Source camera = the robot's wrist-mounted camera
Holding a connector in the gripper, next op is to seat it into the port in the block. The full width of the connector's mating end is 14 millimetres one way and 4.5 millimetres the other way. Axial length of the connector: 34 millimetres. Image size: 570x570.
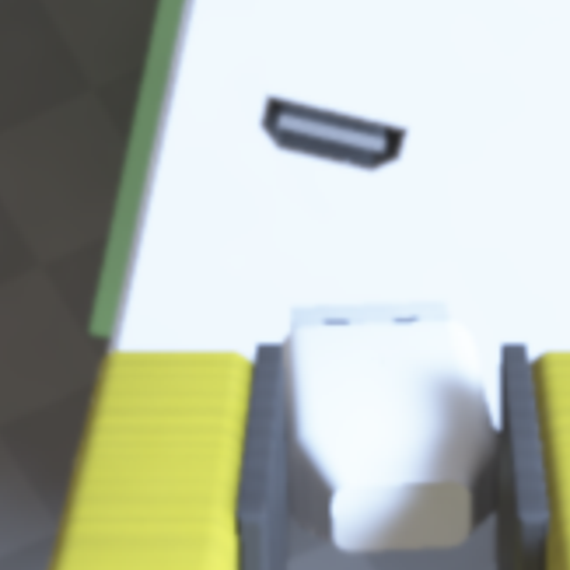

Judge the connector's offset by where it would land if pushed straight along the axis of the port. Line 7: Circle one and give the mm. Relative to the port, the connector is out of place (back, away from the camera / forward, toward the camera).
Back, away from the camera, 3 mm
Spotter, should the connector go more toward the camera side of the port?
Yes
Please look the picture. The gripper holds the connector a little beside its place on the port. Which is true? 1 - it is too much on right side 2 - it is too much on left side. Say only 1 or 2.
1
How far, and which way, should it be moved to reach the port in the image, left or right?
4 mm left
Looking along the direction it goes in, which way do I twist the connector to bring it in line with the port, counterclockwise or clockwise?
Twist it 14.4° clockwise.
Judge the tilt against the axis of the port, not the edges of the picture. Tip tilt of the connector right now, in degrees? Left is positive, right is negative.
+4.9°
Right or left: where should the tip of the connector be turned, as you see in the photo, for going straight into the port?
right
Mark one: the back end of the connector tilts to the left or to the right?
right
